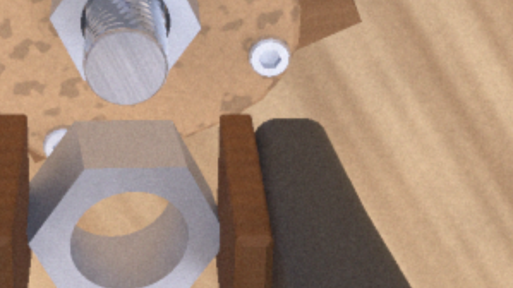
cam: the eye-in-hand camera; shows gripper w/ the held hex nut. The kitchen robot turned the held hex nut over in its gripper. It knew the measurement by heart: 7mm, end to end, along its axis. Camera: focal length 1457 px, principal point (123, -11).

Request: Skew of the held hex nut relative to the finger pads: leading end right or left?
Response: Left

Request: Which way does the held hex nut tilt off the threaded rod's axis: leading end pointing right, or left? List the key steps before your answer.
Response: Leading end at (116, 189)
10 mm back along its center line: (136, 268)
If it were straight, that would be at (116, 261)
The difference has a component of 20.0 px right
At about 14.11 px/mm, that's 20.0 / 14.11 = 1.4 mm
Its tail end leans asin(1.4 / 10) = 8° that way, so its leading end points left
So: Left

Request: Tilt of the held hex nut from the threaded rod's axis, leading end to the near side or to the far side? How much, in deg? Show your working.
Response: If it were straight, the held hex nut would be seen about 30° from end-on
It's seen about 35° from end-on
Its tail end leans 35 - 30 = 5° to the far side, so its leading end points to the near side
So: 5° to the near side
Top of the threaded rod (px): (125, 68)
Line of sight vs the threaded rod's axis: 25°
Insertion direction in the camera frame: [0.00, -0.38, 0.92]
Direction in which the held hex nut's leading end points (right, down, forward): [-0.14, -0.44, 0.89]
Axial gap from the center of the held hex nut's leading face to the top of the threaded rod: 21.6 mm
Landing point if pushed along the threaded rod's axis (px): (117, 69)
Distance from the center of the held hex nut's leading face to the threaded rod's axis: 0.7 mm
